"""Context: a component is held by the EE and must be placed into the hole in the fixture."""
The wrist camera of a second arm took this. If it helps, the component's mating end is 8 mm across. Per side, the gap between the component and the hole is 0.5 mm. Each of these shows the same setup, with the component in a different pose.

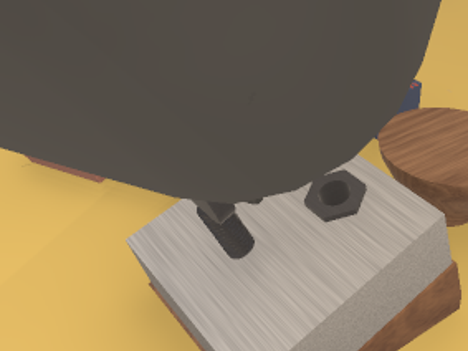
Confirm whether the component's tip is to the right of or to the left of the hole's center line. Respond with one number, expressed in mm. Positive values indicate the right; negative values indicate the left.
-27.9
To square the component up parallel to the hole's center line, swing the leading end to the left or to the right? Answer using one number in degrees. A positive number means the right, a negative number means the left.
-9
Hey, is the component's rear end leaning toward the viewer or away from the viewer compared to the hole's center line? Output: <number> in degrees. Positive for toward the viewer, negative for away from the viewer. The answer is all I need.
-7
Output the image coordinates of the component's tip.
(241, 247)
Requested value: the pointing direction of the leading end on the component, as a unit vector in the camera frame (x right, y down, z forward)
[0.40, 0.75, 0.53]
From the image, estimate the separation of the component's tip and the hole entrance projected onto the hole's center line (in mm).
0.9 mm

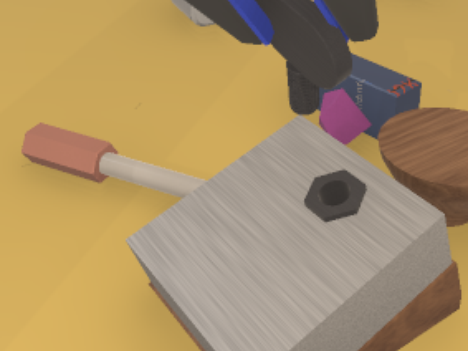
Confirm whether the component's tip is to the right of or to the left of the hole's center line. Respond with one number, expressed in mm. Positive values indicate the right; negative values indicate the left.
-0.9
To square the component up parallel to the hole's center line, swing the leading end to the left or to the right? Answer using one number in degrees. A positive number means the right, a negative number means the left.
8
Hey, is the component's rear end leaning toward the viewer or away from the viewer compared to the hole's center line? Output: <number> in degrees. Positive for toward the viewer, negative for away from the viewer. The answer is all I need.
14
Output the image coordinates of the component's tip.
(304, 103)
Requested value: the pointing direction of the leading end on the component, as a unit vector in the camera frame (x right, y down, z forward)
[0.03, 0.61, 0.79]
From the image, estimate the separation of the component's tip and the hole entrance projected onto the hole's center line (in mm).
24.4 mm

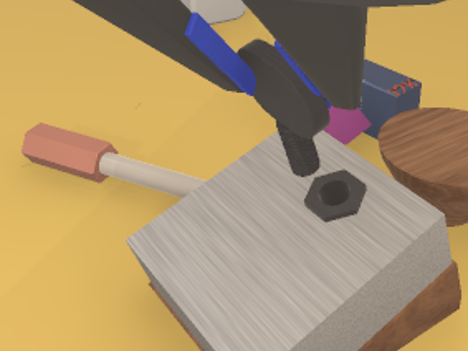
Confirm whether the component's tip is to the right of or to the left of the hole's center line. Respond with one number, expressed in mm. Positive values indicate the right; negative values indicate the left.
-5.2
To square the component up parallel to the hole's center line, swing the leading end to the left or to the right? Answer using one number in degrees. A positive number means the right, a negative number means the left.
0
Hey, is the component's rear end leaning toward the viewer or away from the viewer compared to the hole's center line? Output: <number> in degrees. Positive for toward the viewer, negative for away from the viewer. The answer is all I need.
0
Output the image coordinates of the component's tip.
(306, 166)
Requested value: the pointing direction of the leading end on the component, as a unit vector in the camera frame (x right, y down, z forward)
[0.22, 0.75, 0.62]
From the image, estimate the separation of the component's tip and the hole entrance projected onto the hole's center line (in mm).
11.9 mm

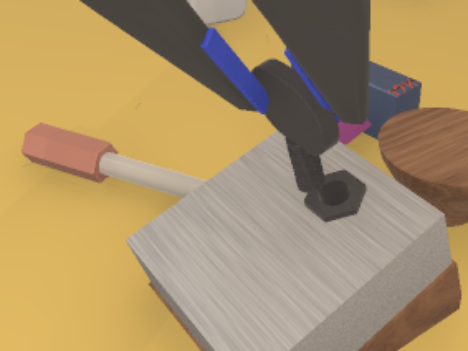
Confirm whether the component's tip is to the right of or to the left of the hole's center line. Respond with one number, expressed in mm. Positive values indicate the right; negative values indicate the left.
-5.2
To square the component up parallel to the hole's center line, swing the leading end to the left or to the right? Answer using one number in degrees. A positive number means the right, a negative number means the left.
3
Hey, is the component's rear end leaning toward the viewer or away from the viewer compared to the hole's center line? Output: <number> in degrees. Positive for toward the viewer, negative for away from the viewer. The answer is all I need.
-2
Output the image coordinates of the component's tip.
(311, 183)
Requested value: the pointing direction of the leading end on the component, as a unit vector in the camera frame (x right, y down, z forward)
[0.17, 0.79, 0.59]
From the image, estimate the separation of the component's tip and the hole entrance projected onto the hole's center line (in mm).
2.9 mm

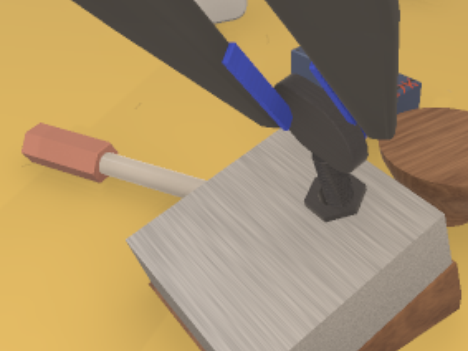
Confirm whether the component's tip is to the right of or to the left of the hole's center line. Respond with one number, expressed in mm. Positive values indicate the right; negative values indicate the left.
1.0
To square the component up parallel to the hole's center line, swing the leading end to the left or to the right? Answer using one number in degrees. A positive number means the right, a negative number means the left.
0
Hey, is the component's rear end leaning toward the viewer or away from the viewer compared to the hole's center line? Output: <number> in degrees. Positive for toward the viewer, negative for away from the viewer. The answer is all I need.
0
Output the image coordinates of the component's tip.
(339, 196)
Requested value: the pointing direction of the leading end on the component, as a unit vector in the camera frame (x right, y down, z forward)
[0.22, 0.75, 0.62]
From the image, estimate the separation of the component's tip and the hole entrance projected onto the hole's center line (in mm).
2.7 mm
